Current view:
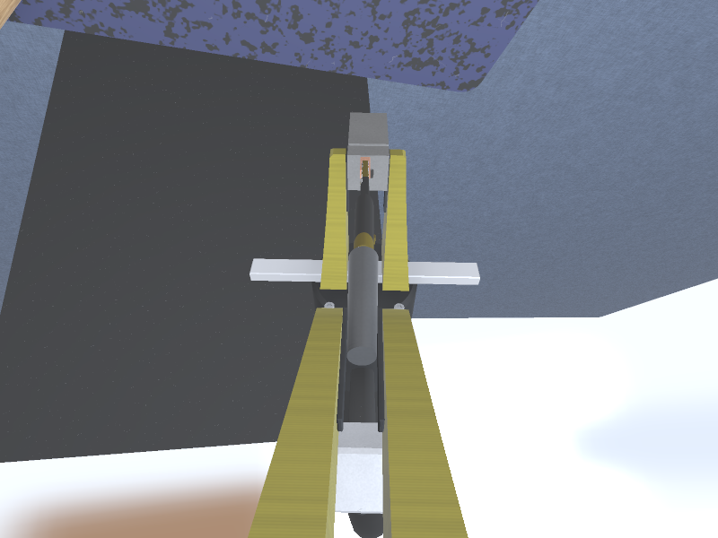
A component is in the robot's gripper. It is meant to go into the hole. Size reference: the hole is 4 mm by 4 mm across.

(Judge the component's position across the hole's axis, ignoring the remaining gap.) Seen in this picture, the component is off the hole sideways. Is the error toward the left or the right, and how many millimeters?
Toward the left, 1.0 mm

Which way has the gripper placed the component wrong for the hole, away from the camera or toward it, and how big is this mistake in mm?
Toward the camera, 6.6 mm.

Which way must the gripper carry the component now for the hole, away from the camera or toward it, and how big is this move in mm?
Away from the camera, 6.6 mm.

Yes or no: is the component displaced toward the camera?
Yes
